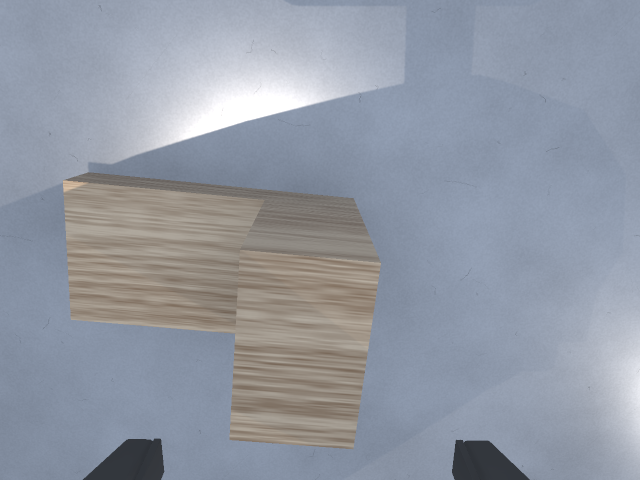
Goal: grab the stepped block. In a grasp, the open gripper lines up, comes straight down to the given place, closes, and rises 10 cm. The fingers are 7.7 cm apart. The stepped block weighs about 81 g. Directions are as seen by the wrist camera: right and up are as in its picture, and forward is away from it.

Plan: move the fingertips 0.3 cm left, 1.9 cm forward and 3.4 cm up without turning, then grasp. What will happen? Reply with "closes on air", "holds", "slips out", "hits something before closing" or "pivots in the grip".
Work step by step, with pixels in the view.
Open fingertips: (173, 313) and (425, 315)
Their height above the table: 2.6 cm
Way in: clear.
The fingers overlap it by 4.0 cm from their tips.
Width at the pads: 2.9 cm
Once gripped, the pads press on it about 5° from head-on.
Weight: about 81 g
Center of mass: (253, 279), 1.9 cm horizontally from the middle of where it's gripped
The pads can hold that.
Answer: holds
